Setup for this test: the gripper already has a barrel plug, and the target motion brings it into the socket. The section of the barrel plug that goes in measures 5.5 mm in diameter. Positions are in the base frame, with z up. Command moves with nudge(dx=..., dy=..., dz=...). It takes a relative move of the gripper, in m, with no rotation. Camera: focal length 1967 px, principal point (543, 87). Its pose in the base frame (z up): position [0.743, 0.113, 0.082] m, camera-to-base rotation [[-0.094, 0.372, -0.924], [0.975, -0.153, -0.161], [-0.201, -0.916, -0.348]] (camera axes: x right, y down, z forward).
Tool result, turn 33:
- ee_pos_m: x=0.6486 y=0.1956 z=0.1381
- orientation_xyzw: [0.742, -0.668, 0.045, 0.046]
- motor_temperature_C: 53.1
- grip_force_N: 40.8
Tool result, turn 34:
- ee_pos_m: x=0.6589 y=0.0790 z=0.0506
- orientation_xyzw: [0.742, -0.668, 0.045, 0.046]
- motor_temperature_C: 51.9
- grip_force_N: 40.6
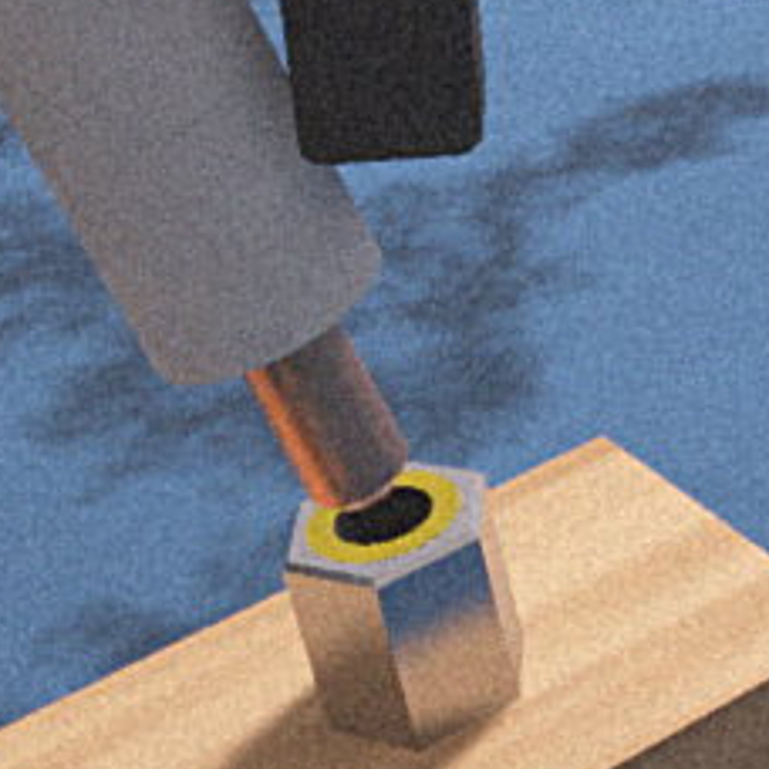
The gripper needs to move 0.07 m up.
nudge(dx=0.0000, dy=0.0000, dz=0.0700)
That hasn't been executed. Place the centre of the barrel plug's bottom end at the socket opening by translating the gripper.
nudge(dx=-0.0072, dy=-0.0019, dz=-0.0065)
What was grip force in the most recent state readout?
40.6 N
